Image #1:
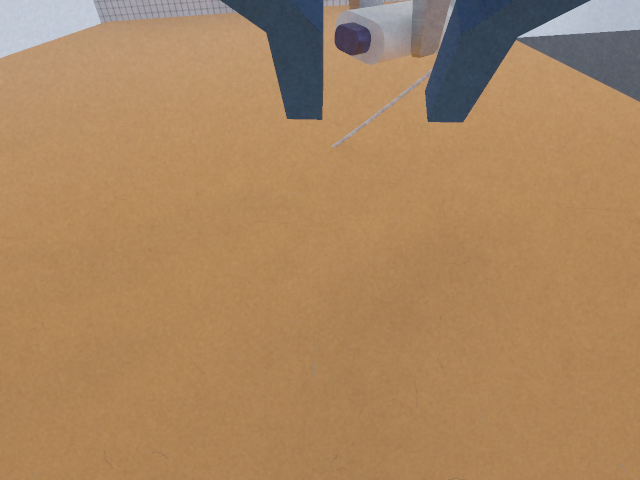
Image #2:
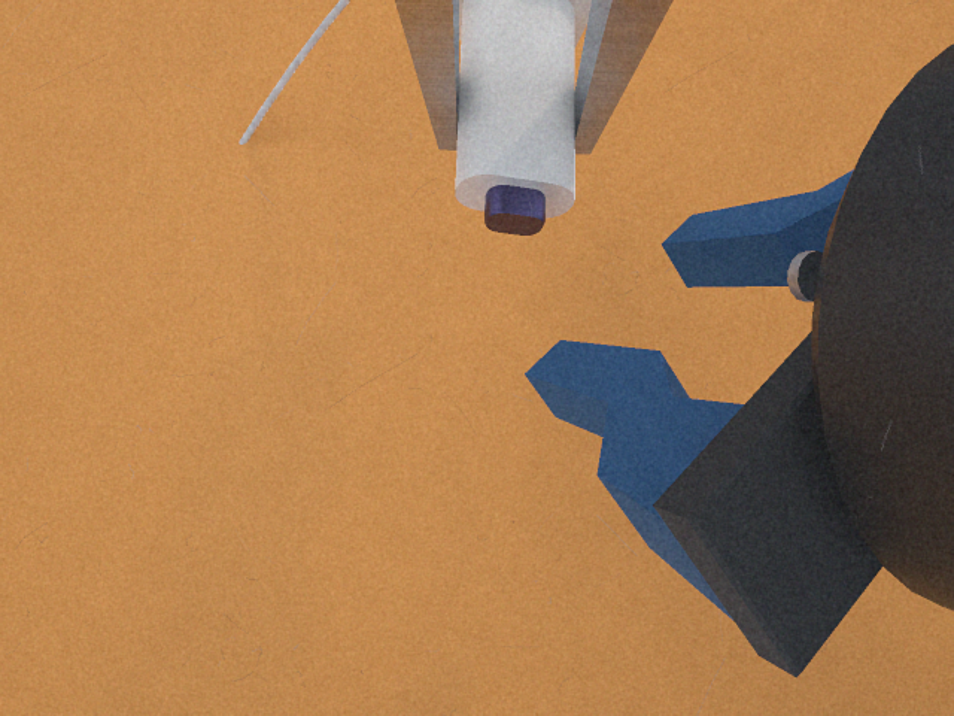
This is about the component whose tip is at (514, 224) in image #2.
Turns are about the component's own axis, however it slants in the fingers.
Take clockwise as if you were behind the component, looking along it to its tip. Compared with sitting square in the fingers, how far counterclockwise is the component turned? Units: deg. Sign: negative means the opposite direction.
12.2
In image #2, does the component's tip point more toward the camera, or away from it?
Toward
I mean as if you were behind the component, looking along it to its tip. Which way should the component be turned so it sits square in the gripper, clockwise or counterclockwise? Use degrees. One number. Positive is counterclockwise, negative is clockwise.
-12.2
